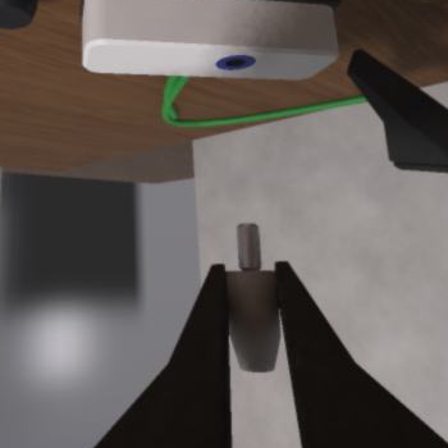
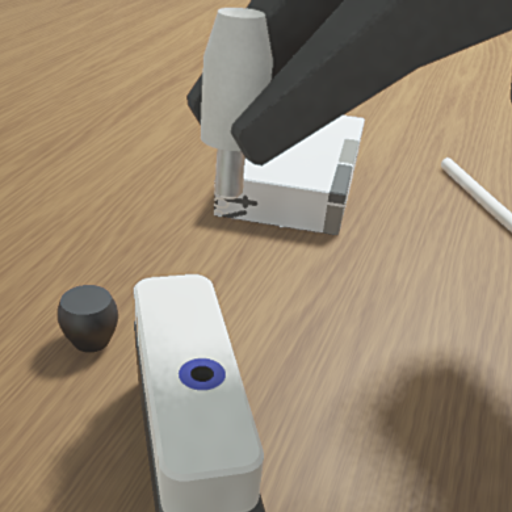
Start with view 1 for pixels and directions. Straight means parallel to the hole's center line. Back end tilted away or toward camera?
toward

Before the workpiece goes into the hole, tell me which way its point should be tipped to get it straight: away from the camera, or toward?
Toward

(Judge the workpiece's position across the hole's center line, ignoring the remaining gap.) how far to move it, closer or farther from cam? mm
farther, 5.8 mm

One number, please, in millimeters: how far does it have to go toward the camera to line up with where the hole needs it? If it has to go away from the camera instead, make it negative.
-5.8 mm
